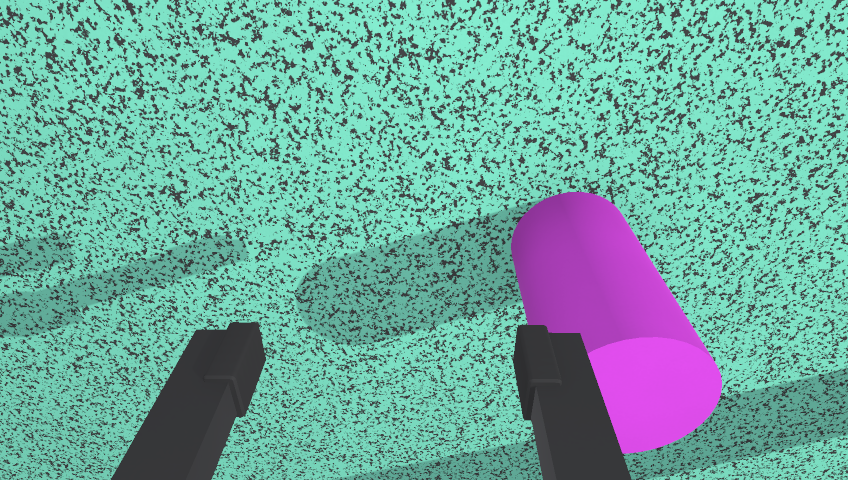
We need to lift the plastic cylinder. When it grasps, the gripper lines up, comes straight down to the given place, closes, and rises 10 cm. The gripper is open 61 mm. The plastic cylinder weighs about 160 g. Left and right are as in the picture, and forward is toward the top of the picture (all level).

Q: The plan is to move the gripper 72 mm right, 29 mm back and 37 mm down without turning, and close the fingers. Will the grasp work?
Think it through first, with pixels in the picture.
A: Open fingertips: [524, 331] and [709, 332]
Their height above the table: 64 mm
Way in: clear.
The fingers overlap it by 24 mm from their tips.
Width at the pads: 49 mm
Once gripped, the pads press on it head-on.
Weight: about 160 g
Center of mass: [594, 306], 6 mm horizontally from the middle of where it's gripped
The pads can hold that.
Answer: Yes.

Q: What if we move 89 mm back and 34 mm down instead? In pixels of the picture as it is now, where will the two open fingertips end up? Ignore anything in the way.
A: [324, 450] and [481, 452]

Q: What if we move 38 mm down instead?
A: [297, 254] and [498, 256]

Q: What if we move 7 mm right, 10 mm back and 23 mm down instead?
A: [314, 310] and [524, 312]

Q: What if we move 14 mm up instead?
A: [244, 387] and [523, 390]
